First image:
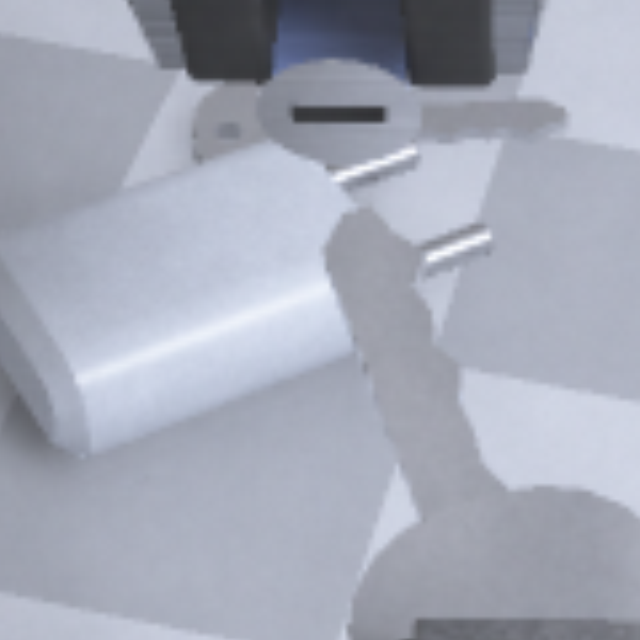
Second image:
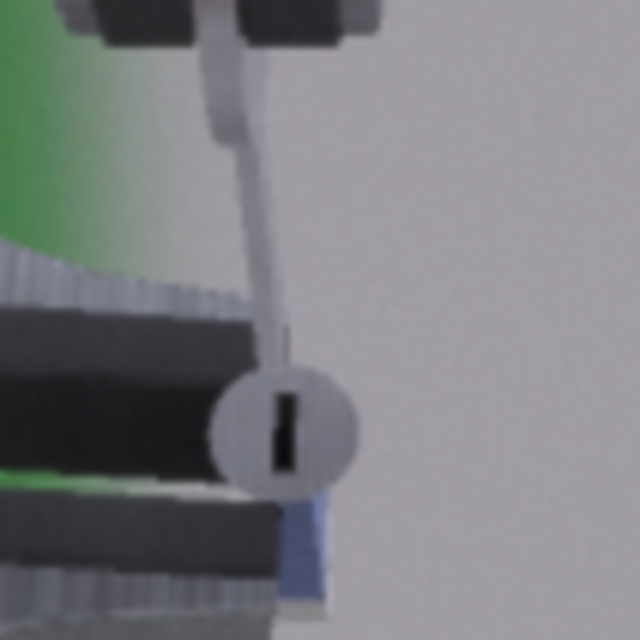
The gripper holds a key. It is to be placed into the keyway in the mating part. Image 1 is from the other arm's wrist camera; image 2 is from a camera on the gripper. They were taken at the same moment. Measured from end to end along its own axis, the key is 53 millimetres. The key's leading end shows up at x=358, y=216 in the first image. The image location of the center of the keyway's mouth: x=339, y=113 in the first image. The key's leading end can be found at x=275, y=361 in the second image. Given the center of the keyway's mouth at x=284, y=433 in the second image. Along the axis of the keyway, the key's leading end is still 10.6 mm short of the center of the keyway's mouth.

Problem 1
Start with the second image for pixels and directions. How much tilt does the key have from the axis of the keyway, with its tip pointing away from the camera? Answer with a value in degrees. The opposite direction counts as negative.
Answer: -20
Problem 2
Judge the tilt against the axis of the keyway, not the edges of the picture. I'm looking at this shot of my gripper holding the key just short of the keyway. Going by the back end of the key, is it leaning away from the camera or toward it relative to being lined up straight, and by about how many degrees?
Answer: Away from the camera, 20°
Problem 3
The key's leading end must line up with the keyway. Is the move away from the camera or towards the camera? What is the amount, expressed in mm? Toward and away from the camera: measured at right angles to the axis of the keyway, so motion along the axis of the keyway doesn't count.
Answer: 2 mm towards
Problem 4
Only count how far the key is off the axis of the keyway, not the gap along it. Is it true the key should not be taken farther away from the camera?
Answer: Yes
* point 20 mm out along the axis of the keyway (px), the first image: x=322, y=316
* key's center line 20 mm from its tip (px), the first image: x=436, y=414
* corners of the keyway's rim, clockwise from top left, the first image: x=290, y=104, x=386, y=106, x=388, y=122, x=292, y=121
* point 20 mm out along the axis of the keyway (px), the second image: x=270, y=337
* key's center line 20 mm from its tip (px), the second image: x=256, y=186
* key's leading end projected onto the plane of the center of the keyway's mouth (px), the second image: x=283, y=410
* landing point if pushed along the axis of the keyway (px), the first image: x=365, y=112
